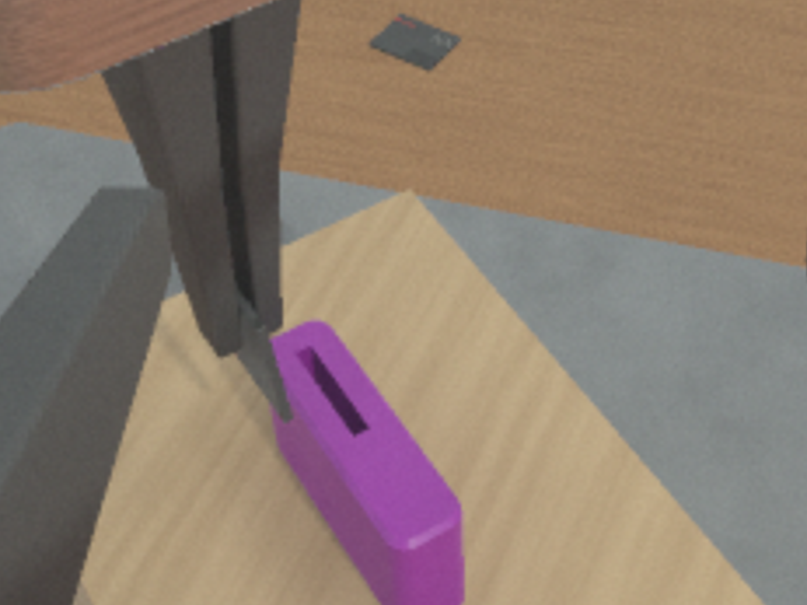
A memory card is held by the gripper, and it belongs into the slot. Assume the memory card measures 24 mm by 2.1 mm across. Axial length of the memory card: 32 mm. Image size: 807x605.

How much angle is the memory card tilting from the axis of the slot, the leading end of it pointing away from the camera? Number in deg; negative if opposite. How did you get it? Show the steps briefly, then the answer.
If it were straight, the memory card would be seen about 38° from end-on
It's seen about 35° from end-on
Its top leans 38 - 35 = 3° closer to the camera, so its leading end points farther from the camera
=> 3
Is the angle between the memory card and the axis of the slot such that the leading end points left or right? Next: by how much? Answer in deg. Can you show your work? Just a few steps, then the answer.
Leading end at (260, 381)
20 mm back along its center line: (242, 324)
If it were straight, that would be at (248, 319)
The difference has a component of 6.8 px left
At about 5.21 px/mm, that's 6.8 / 5.21 = 1.3 mm
Its top leans asin(1.3 / 20) = 4° that way, so its leading end points right
=> Right, 4 degrees
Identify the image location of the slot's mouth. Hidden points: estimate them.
(331, 389)
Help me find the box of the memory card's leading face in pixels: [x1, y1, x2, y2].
[227, 340, 294, 424]
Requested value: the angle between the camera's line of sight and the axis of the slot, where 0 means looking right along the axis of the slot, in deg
37 degrees
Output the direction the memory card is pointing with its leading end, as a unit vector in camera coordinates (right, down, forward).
[0.06, 0.65, 0.76]
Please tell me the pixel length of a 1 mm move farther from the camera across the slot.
3.8
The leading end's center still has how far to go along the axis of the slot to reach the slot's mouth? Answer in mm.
6.1 mm
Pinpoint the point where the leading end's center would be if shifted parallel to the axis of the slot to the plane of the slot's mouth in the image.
(263, 399)
